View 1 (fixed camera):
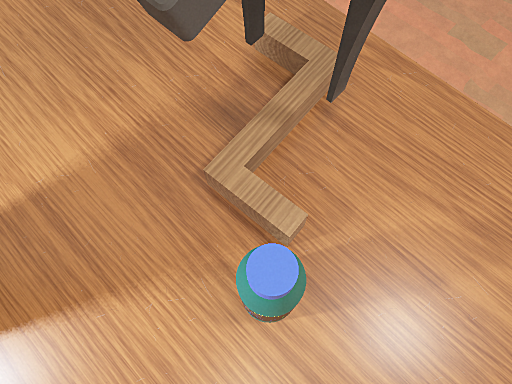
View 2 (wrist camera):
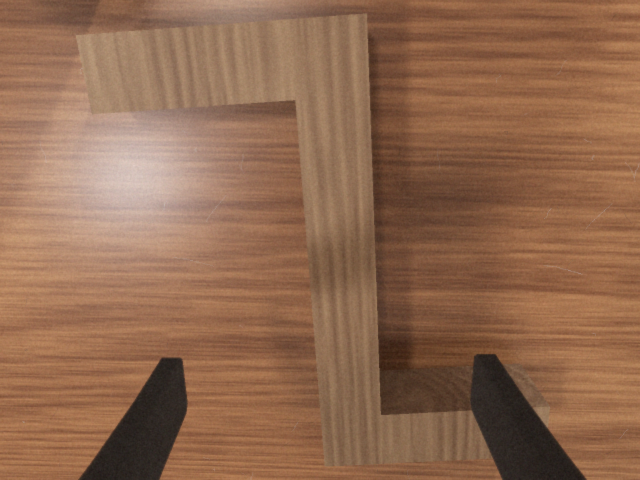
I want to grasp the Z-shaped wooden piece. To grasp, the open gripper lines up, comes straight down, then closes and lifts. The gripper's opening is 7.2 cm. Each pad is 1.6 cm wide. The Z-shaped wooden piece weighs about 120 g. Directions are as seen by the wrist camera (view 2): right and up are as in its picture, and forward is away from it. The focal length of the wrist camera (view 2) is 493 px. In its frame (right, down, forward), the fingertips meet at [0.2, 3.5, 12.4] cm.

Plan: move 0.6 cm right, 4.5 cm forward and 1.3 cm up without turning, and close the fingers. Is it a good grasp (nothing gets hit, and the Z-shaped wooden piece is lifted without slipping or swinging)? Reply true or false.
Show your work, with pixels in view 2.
Open fingertips: [239, 307] and [449, 305]
Their height above the table: 3.6 cm
Way in: clear.
Between the pads: nothing. They close 0.6 cm short of it.
Answer: false

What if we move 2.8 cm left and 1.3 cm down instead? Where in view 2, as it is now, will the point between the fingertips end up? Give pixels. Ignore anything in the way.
[216, 431]

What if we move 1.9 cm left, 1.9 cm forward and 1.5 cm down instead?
[261, 414]

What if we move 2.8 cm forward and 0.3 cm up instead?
[326, 345]
